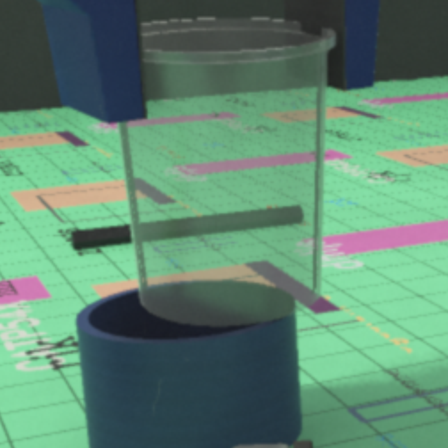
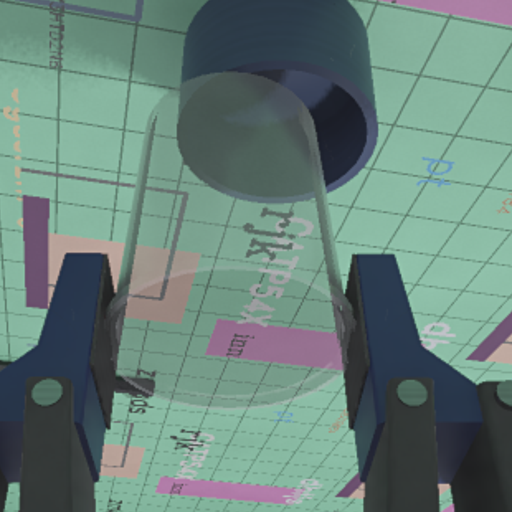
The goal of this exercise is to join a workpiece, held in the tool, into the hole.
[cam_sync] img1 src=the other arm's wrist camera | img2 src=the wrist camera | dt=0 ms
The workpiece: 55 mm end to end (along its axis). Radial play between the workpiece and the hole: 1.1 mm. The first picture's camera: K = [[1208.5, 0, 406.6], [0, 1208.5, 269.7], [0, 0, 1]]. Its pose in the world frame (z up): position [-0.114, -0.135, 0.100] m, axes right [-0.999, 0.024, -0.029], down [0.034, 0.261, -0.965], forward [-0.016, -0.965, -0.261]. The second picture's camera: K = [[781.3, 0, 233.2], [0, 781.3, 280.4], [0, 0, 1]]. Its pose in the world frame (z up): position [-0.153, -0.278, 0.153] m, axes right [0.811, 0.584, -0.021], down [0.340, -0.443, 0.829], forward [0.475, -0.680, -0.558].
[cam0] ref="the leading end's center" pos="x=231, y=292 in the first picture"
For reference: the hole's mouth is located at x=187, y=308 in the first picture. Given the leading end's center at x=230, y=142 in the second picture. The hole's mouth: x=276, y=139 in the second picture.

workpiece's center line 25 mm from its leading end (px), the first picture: x=225, y=178
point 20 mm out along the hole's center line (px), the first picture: x=179, y=215
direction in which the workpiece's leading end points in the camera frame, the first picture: [0.00, 0.94, 0.33]
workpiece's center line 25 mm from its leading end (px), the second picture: x=230, y=225
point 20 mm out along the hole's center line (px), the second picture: x=277, y=208
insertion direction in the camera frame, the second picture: [0.02, -0.83, 0.56]
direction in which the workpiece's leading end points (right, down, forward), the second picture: [0.00, -0.78, 0.62]
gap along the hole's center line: 2 mm
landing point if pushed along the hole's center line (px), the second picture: x=230, y=137
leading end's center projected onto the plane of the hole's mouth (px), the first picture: x=232, y=299
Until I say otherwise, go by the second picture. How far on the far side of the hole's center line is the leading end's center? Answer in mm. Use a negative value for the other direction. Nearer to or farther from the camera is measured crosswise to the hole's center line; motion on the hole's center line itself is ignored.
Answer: -1
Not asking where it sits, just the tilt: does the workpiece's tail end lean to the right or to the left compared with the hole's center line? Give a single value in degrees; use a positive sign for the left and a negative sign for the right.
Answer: -1
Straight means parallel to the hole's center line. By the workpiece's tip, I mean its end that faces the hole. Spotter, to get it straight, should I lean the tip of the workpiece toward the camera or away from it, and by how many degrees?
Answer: Toward the camera, 4°
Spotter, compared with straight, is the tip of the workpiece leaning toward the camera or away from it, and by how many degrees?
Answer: Away from the camera, 4°
